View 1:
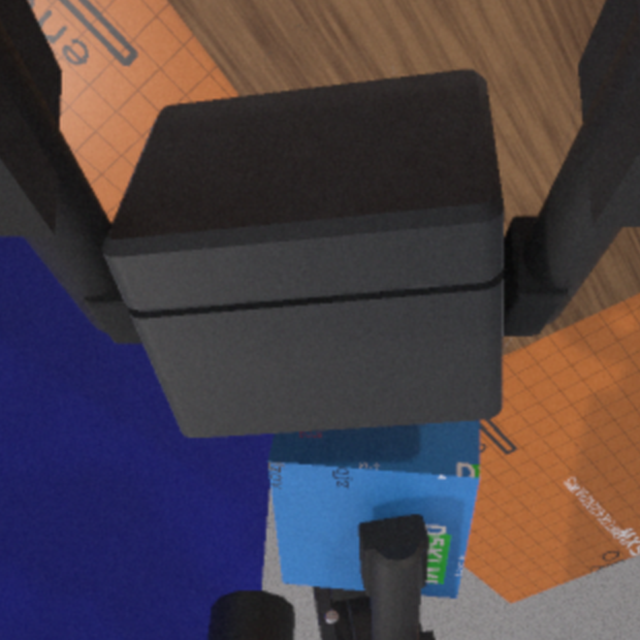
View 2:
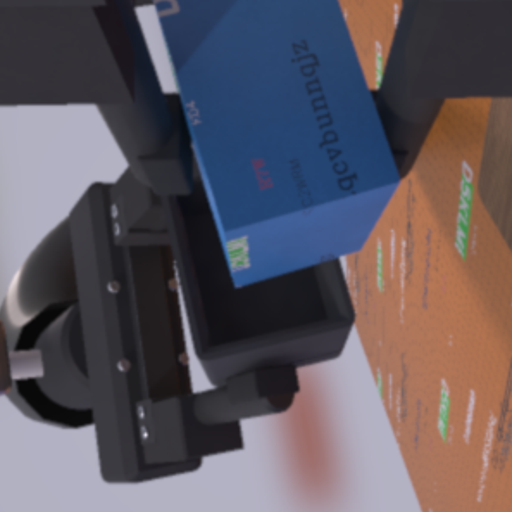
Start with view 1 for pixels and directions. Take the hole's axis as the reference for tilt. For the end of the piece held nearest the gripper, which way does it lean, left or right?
left
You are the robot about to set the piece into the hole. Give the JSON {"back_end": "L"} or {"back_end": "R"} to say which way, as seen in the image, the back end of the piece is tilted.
{"back_end": "L"}
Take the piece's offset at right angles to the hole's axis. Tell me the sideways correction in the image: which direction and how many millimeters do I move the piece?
Left, 5.2 mm
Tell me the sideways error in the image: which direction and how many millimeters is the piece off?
Right, 5.2 mm
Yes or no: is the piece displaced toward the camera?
No
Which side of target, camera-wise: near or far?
Far.
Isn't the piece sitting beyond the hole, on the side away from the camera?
Yes
